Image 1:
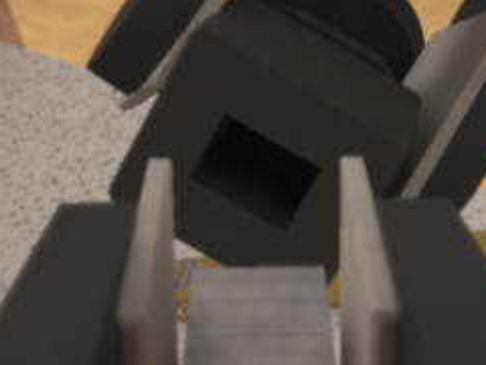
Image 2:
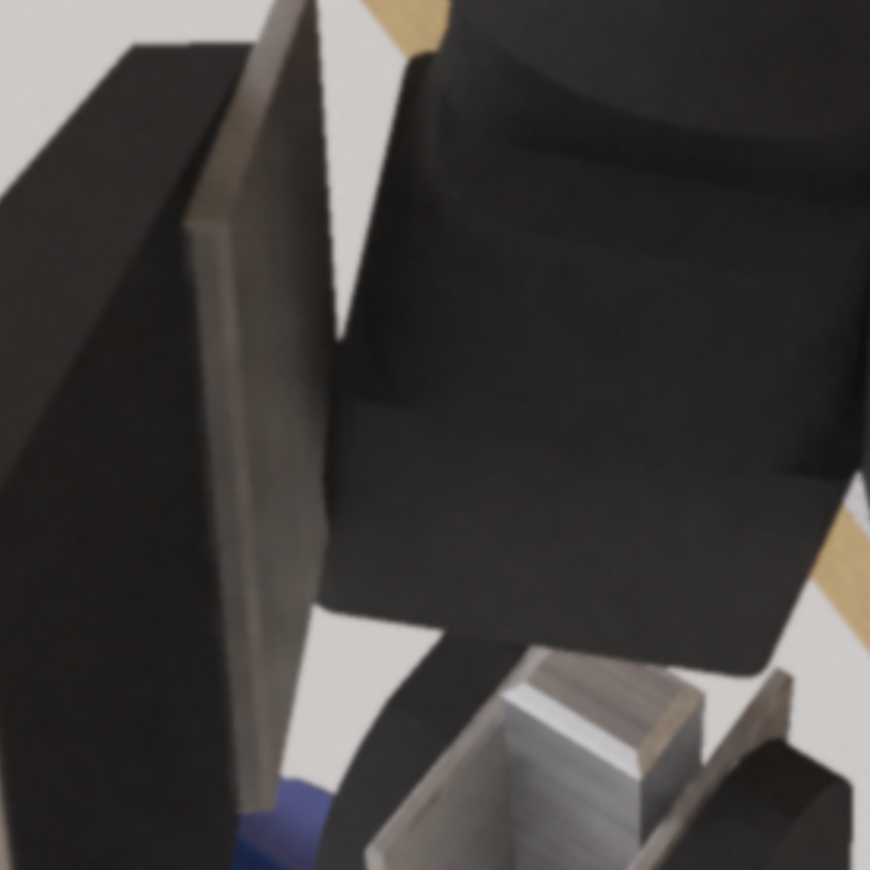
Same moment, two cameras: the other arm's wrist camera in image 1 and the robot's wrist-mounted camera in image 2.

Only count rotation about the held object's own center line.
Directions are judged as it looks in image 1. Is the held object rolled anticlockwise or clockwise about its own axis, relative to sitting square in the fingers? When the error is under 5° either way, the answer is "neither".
anticlockwise
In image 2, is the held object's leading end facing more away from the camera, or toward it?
away
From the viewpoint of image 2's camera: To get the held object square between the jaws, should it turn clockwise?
no
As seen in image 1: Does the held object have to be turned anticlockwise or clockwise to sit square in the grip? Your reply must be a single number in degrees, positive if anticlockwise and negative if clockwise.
-8
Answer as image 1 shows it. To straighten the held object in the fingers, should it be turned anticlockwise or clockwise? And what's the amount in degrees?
clockwise, 8°
